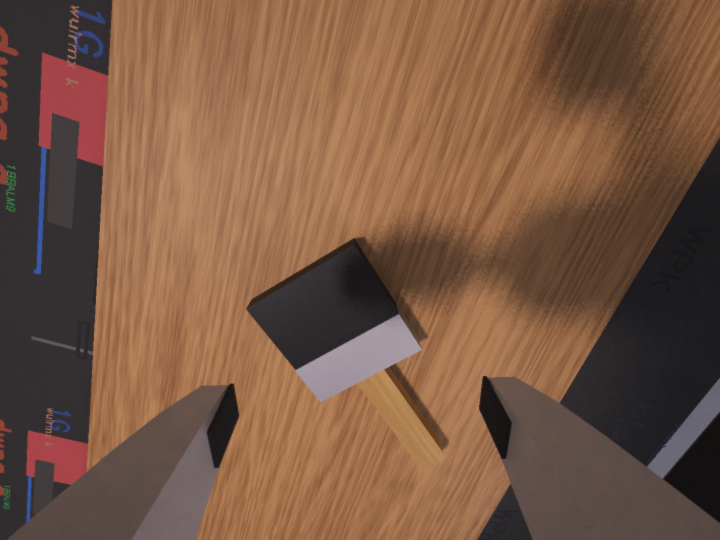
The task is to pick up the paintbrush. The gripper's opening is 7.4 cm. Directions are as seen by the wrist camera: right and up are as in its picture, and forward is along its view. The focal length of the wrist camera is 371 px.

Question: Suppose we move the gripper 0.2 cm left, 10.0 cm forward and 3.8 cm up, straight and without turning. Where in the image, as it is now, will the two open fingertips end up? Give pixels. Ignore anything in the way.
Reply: (291, 271) and (420, 268)

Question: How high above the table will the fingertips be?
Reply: -1.1 cm

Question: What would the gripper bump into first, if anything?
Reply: The paintbrush

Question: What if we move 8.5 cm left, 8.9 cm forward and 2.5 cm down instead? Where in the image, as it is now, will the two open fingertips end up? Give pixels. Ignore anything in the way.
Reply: (134, 387) and (271, 383)

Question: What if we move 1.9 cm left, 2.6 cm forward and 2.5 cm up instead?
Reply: (208, 306) and (407, 301)
